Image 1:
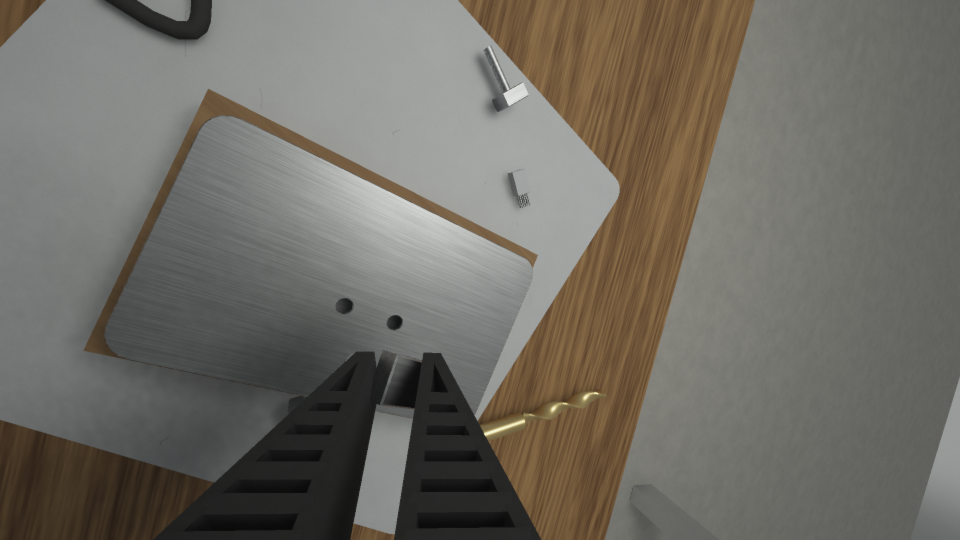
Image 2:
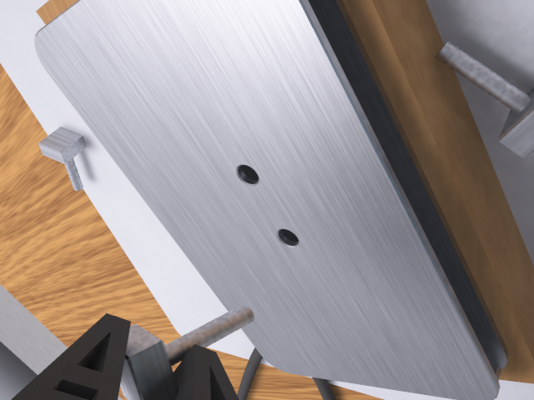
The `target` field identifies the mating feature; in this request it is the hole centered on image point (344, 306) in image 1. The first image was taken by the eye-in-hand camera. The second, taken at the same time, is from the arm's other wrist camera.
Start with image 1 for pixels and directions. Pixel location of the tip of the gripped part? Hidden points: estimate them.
(352, 360)
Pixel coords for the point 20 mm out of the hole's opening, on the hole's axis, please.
(348, 320)
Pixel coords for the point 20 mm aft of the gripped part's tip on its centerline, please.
(386, 374)
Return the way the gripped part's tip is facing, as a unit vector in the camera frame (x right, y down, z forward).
[-0.76, -0.04, 0.65]
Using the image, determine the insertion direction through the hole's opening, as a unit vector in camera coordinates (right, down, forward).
[-0.42, -0.14, 0.90]
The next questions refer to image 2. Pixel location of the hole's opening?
(287, 238)
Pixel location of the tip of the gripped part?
(248, 312)
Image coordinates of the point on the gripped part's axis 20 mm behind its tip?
(171, 353)
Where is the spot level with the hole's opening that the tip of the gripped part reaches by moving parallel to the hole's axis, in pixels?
(308, 224)
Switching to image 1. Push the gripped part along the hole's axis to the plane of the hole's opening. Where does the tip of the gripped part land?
(344, 332)
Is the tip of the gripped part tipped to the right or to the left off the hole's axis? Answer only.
Left
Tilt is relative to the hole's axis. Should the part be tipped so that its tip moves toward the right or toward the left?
Its tip should move toward the right.
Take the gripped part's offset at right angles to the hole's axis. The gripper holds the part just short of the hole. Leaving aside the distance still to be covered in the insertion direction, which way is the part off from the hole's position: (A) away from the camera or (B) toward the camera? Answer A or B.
A
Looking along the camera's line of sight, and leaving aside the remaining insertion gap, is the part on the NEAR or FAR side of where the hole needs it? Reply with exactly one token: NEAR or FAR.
FAR
